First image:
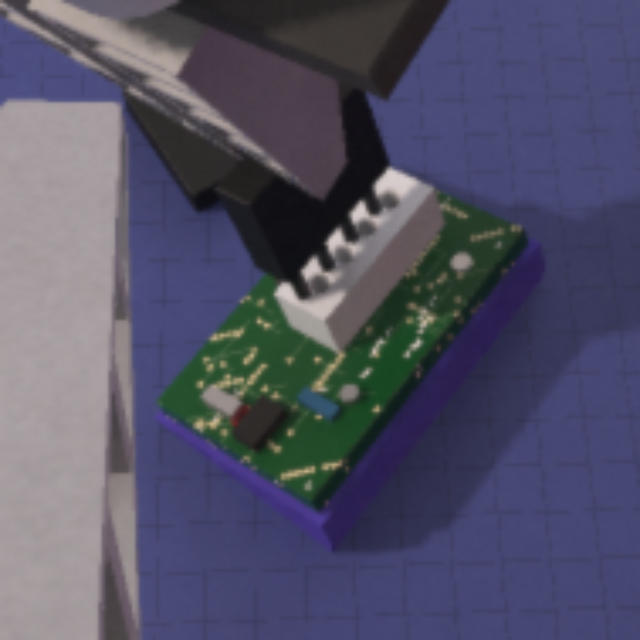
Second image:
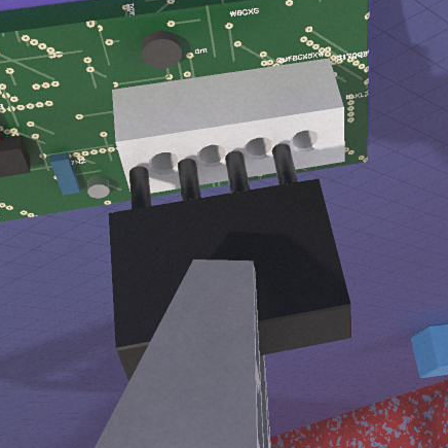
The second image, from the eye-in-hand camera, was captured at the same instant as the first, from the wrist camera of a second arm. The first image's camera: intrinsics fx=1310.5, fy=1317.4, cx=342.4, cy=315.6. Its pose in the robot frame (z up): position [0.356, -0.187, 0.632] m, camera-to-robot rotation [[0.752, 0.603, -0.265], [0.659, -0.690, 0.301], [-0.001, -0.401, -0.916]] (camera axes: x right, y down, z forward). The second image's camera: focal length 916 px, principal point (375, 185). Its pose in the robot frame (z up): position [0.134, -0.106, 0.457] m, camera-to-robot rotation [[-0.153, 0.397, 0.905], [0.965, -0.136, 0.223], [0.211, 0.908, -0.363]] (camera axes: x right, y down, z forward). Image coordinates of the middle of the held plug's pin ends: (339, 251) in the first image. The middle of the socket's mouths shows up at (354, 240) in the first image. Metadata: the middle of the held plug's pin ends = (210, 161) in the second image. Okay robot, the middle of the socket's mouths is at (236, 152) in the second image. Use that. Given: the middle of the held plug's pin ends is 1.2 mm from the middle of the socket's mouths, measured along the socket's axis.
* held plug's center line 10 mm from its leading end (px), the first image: (326, 221)
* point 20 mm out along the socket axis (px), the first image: (330, 178)
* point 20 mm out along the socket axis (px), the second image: (253, 244)
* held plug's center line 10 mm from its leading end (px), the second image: (217, 205)
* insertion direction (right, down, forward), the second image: [-0.23, -0.75, 0.63]
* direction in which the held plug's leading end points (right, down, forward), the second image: [-0.23, -0.74, 0.64]
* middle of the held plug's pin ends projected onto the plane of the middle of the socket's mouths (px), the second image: (209, 155)
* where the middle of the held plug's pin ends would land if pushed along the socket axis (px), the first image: (341, 255)
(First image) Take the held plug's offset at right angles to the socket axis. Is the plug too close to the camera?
Yes.
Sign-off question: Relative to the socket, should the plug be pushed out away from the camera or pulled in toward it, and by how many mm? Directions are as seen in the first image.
Out away from the camera, 2.3 mm
